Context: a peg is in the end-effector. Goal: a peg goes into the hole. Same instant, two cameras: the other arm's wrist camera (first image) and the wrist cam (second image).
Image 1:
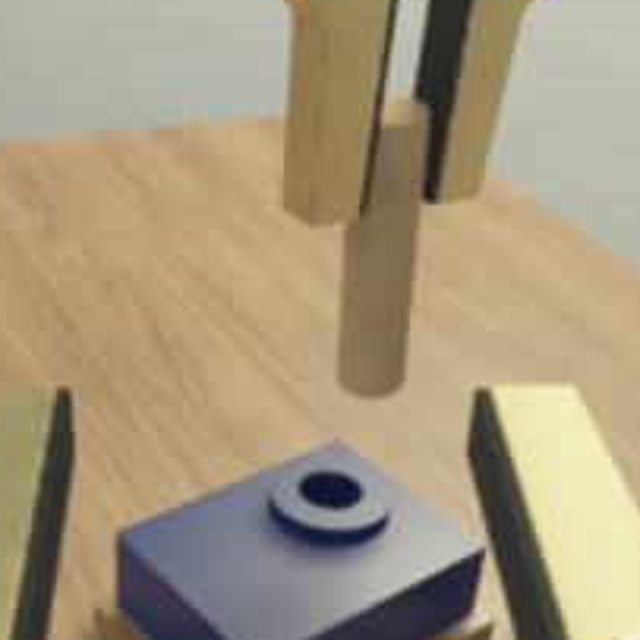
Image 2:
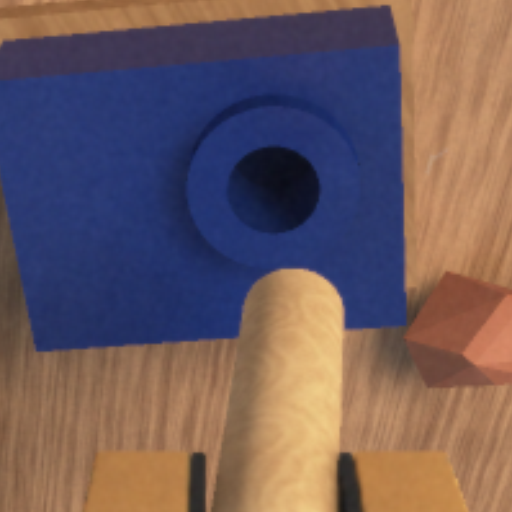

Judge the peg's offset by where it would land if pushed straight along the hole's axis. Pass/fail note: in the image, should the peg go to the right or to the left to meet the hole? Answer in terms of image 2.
To the left
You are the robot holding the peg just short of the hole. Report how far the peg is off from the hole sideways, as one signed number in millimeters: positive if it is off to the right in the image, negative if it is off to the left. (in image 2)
+2.4 mm
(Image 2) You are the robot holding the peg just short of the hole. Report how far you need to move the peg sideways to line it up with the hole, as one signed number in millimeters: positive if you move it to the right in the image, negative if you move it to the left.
-2.4 mm
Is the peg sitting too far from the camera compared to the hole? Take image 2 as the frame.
Yes
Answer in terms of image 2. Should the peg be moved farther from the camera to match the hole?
No
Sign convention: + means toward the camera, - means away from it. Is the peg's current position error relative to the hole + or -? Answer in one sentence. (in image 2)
The error is -.
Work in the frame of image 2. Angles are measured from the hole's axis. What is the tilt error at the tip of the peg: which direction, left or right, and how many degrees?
Right, 3°
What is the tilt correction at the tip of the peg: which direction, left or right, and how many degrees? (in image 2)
Left, 3°
